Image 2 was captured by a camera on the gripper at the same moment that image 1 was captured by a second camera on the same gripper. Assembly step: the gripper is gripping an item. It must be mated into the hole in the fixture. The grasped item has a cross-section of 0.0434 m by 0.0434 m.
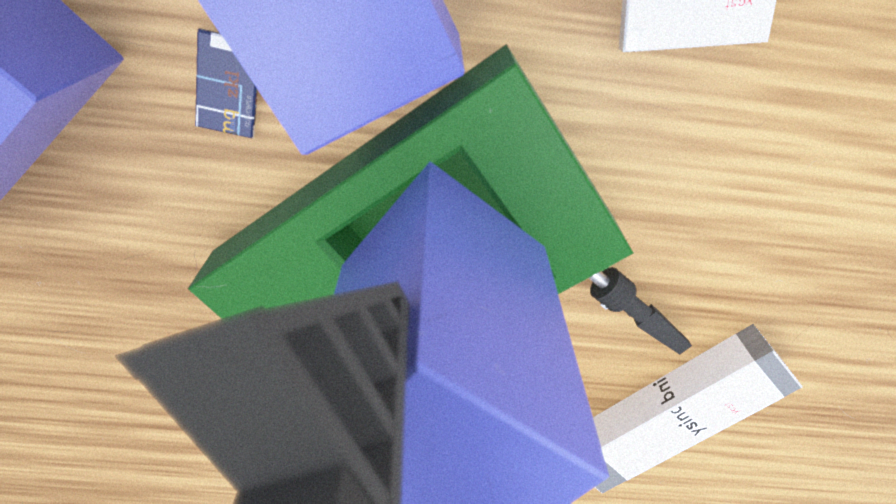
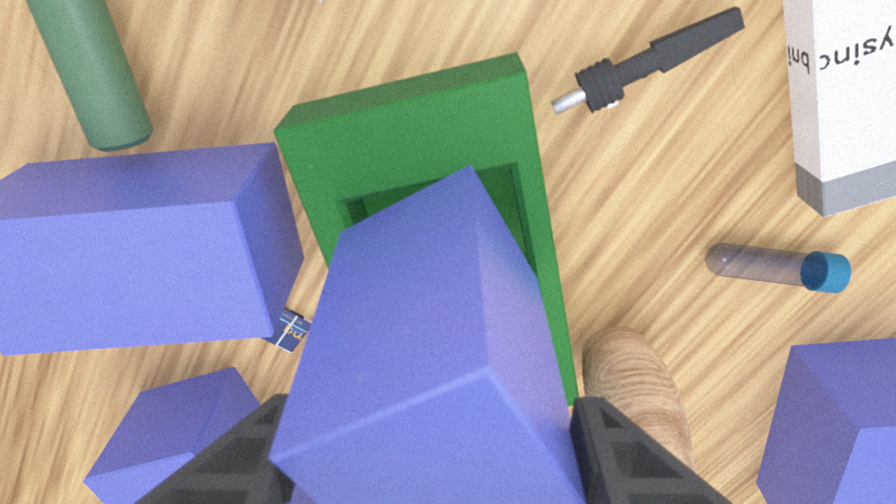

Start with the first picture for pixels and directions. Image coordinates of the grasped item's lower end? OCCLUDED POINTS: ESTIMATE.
(442, 254)

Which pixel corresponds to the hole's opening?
(438, 259)

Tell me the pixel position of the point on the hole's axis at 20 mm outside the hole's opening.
(437, 297)

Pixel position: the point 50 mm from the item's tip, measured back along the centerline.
(441, 368)

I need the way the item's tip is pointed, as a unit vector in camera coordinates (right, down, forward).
[0.00, -0.52, 0.86]

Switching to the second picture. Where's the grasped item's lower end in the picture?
(441, 254)

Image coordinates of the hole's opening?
(446, 259)

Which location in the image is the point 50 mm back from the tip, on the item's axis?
(439, 368)

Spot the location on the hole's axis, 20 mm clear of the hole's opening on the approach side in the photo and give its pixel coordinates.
(445, 297)

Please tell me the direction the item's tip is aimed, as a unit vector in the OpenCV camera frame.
[0.00, -0.52, 0.86]

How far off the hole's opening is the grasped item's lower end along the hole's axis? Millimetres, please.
0 mm

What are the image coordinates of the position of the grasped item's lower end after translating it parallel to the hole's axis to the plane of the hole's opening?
(441, 253)

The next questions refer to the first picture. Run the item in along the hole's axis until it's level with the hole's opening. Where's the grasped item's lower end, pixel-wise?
(442, 254)

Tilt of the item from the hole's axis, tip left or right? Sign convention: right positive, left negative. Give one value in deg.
+1

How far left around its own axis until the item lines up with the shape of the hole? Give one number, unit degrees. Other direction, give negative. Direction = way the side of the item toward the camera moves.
-16

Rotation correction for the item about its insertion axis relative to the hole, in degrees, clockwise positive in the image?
+16

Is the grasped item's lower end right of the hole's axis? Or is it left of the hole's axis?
right

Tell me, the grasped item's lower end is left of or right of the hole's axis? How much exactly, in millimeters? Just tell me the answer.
right, 1 mm

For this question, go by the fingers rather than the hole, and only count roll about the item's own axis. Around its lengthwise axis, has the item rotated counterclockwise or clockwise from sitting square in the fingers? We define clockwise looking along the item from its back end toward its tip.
counterclockwise

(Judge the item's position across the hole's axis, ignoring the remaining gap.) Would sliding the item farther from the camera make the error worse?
No

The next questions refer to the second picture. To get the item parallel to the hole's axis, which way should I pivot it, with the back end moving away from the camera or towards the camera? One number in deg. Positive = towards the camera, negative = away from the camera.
+1
